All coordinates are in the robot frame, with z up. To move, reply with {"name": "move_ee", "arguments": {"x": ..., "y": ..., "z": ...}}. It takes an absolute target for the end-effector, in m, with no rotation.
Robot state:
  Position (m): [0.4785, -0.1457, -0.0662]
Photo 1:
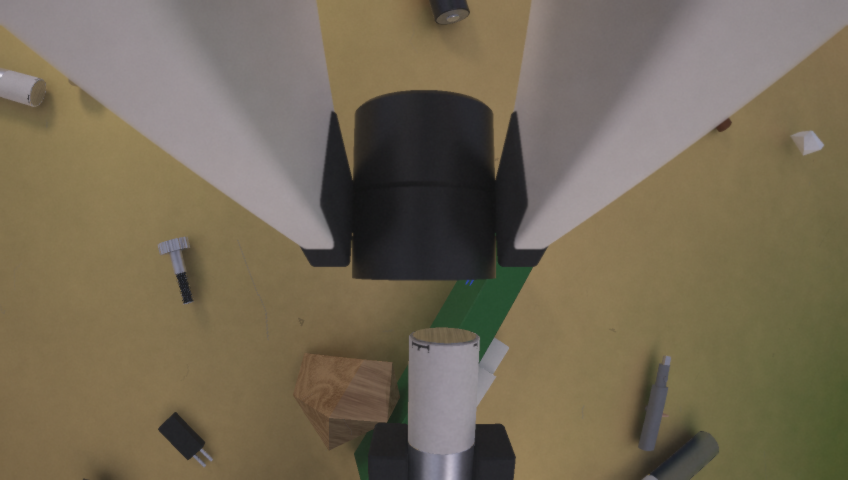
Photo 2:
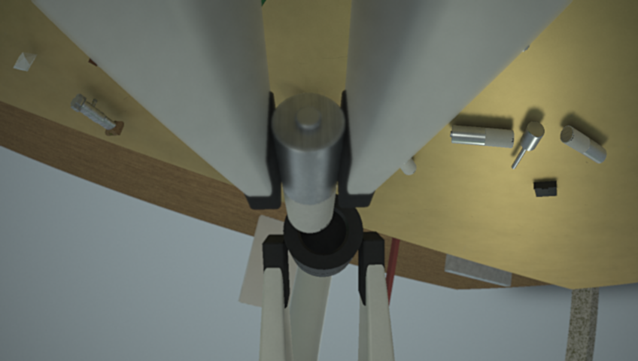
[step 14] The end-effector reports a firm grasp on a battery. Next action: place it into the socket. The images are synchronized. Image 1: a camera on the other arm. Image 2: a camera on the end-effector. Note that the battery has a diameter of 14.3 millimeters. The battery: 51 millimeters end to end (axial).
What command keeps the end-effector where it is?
{"name": "move_ee", "arguments": {"x": 0.4785, "y": -0.1457, "z": -0.0662}}
